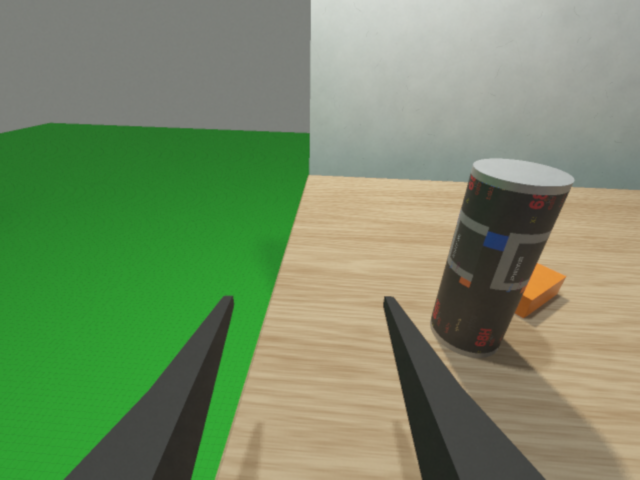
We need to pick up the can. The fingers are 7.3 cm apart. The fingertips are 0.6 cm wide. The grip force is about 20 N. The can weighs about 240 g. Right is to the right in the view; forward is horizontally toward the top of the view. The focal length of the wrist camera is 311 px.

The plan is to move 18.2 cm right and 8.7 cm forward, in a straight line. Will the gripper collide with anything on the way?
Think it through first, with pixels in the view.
Path of the gripper's tip: (309, 299) to (559, 225)
Height above the table: 8.7 cm to 8.7 cm
After 9.0 cm, a finger hits the can at (512, 256).
Answer: Yes

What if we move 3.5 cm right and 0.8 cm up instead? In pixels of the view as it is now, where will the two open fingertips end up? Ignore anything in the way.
(306, 288) and (458, 288)

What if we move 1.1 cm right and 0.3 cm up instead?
(256, 295) and (406, 296)

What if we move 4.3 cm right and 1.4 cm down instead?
(321, 321) and (462, 322)

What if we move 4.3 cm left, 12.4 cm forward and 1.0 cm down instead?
(218, 209) and (305, 210)

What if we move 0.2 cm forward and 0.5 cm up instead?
(233, 289) and (384, 290)

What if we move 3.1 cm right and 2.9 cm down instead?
(298, 342) and (433, 342)

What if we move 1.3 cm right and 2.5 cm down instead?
(264, 337) and (402, 337)

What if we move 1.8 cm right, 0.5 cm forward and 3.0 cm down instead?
(274, 336) and (407, 336)
